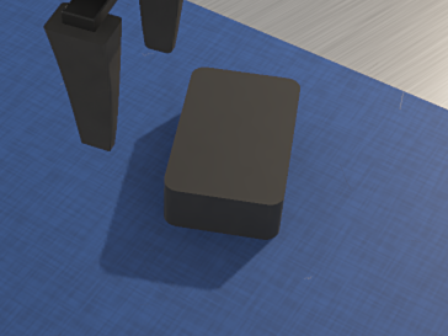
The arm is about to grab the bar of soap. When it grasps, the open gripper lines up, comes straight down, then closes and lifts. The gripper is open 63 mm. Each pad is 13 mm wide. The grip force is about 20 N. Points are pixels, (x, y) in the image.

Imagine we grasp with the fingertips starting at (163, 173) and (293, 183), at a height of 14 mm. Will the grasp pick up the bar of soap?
Yes
